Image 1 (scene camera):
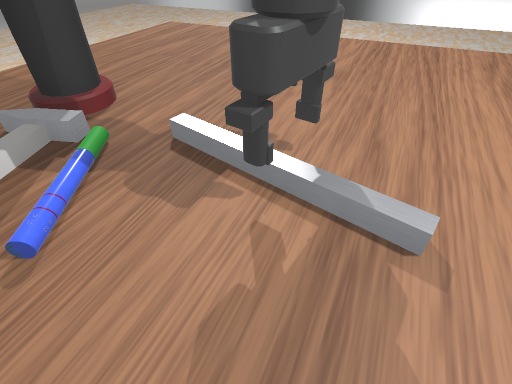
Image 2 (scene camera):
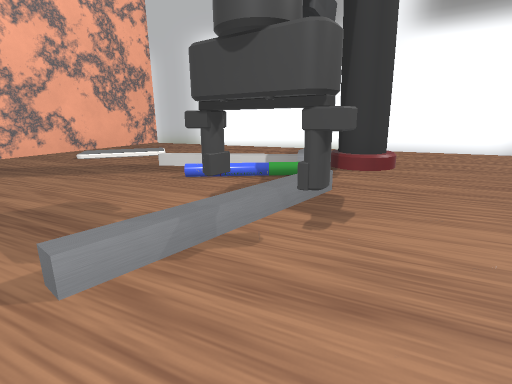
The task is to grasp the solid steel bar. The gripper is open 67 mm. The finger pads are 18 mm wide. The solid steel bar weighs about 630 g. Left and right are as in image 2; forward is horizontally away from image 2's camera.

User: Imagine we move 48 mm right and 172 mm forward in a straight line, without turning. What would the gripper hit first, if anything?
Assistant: Nothing
